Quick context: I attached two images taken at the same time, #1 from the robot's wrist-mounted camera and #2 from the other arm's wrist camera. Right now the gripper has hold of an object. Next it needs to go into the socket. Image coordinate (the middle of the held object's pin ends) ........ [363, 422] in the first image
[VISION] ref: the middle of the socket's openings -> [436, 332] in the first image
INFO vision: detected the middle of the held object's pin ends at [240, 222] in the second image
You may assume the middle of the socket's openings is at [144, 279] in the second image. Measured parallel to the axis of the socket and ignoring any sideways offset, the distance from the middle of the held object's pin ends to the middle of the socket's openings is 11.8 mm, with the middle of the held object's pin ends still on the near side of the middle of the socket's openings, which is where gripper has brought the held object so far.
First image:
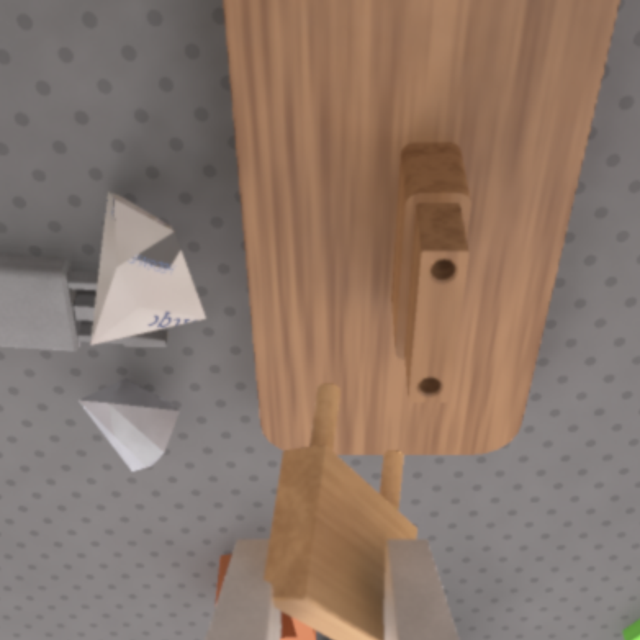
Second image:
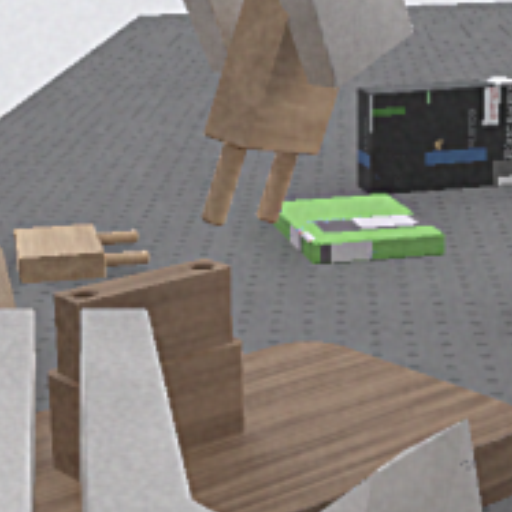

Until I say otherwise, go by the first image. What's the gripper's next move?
Tilt the object's rear end 9 degrees right and 17 degrees towards the camera, pivoting on its leading end. Roll it 28 degrees clockwise, as seen from its rear end. Shift the object 15.4 mm right and 10.9 mm towards the camera. Then push it straight in.
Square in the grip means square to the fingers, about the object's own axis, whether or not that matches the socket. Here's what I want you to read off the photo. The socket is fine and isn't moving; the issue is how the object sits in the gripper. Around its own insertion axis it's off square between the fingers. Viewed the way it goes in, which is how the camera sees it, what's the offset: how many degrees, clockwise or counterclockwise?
29 degrees counterclockwise
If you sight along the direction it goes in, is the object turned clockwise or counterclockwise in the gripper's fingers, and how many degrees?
Counterclockwise, 29 degrees
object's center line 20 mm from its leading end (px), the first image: [353, 515]
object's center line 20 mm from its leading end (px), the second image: [271, 119]
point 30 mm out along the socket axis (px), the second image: [137, 127]
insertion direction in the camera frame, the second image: [0.05, 0.96, 0.26]
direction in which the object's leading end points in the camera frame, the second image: [-0.27, 0.94, 0.19]
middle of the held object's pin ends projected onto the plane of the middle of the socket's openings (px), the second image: [241, 282]
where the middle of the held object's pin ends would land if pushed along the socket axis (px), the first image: [362, 381]
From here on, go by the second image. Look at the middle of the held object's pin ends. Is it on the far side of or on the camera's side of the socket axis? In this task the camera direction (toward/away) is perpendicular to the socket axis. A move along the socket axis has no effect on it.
camera's side
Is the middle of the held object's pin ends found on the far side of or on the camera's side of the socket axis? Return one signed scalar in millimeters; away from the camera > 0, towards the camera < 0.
-3.5
